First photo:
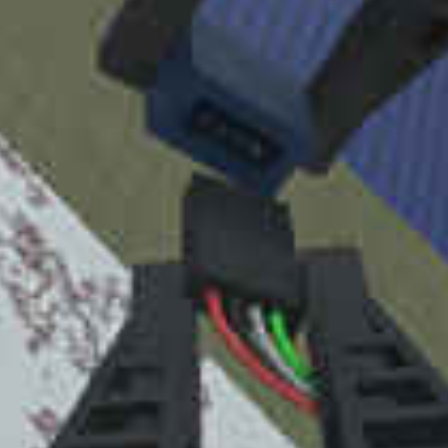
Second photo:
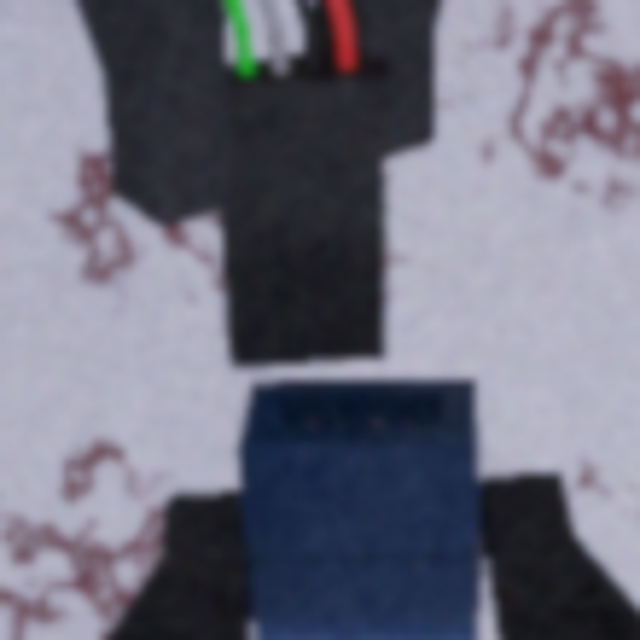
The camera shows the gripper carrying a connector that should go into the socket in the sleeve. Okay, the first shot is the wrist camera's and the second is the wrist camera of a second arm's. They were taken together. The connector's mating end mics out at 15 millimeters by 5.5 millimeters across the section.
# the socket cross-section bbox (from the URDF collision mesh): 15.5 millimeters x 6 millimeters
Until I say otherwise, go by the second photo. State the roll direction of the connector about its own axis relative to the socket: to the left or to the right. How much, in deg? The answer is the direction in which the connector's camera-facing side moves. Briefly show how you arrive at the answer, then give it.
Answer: Across its tip, its midline runs from [228, 358] to [381, 346]
Matched to the socket, that would run from [228, 350] to [382, 354]
So it's rolled about 12° to the right
Answer: 12 deg right
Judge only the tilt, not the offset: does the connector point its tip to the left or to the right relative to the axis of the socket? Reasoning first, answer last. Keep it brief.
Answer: Tip at [305, 352]
20 mm back along its center line: [299, 161]
If it were straight, that would be at [289, 161]
The difference has a component of 9.8 px to the right
At about 10.94 px/mm, that's 9.8 / 10.94 = 0.9 mm
Its rear end leans asin(0.9 / 20) = 3° that way, so its tip points to the left
Answer: Left
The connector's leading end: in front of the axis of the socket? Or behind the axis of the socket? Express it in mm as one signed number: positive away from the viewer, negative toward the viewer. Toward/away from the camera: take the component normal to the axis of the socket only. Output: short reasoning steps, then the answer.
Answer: The second photo: tip at [305, 352], socket at [359, 409]
The first photo: tip at [235, 201], socket at [232, 138]
Let g be the gap along the axis, d the offset away from the second photo's camera, and s the offset to the right in the second photo
s ≈ -4.7 mm
In the second photo it looks 5.9 mm out along the axis: 0.86 g + 0.51 d + 0.01 s = 5.9
In the first photo it looks -1.2 mm across the axis (right is positive): -0.6 d - 0.8 s = -1.2
Solving: g = 2.0 mm, d = 8.3 mm
Answer: 8.3
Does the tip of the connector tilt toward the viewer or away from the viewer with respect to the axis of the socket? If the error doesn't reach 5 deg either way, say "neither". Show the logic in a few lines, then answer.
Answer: If it were straight, the connector would be seen about 61° from end-on
It's seen about 60° from end-on
Its rear end leans 61 - 60 = 1° toward the viewer, so its tip points away from the viewer
Answer: neither
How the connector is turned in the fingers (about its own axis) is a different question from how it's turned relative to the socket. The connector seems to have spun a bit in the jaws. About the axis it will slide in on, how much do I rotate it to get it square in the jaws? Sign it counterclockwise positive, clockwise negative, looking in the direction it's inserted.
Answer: 28°
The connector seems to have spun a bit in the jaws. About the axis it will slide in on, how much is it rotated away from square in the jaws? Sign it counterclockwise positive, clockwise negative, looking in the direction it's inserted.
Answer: -28°
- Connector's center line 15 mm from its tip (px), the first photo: [239, 253]
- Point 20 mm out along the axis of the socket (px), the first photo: [243, 207]
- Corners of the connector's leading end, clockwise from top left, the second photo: [225, 344], [377, 333], [386, 360], [230, 372]
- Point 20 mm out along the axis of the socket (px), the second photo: [346, 216]
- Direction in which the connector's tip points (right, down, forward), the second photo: [0.00, 0.82, 0.57]
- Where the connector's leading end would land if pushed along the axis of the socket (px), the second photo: [306, 369]
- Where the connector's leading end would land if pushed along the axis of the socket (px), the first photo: [234, 195]
